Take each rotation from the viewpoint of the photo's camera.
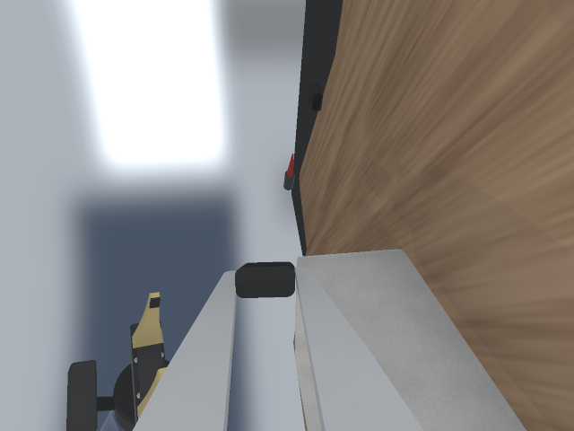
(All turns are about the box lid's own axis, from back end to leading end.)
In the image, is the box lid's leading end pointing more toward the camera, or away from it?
Away
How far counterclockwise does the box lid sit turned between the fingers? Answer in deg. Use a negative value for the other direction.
-1.1
